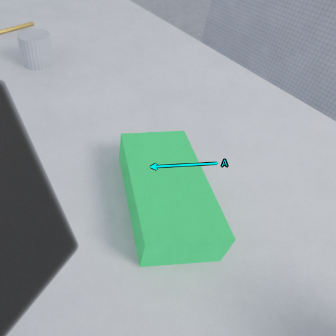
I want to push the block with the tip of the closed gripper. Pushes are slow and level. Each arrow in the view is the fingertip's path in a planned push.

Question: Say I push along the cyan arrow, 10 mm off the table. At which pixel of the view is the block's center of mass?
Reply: (164, 189)

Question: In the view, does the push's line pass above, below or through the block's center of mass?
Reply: Above it

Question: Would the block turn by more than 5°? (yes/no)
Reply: yes
